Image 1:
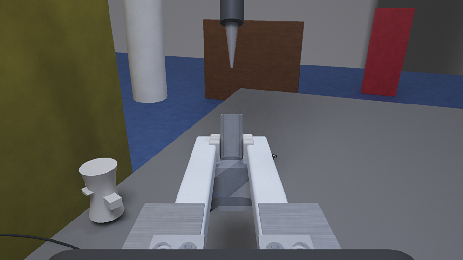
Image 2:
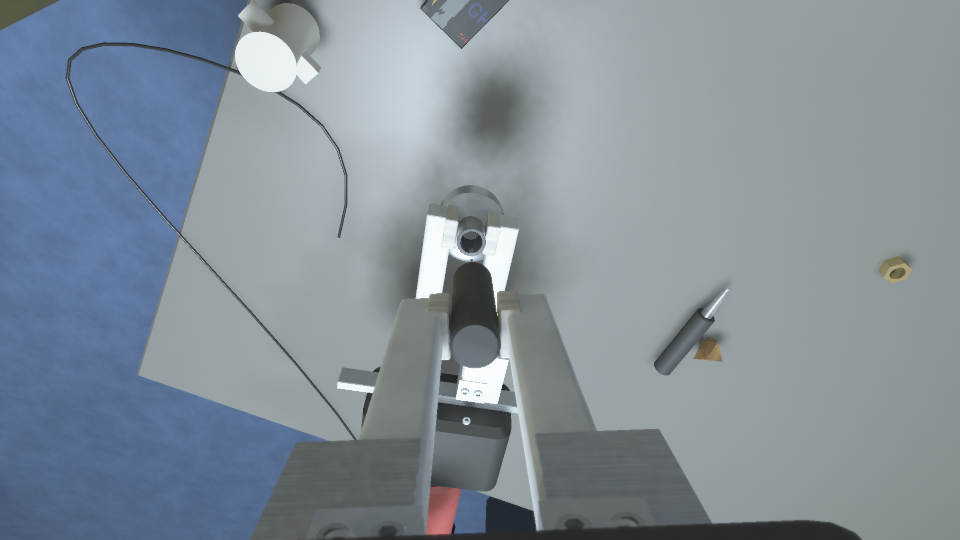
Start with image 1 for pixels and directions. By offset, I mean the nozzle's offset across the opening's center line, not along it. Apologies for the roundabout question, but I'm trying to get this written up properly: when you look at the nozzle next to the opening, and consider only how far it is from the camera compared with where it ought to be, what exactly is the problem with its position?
It's too close to the camera
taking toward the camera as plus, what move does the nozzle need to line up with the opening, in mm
-0.9 mm
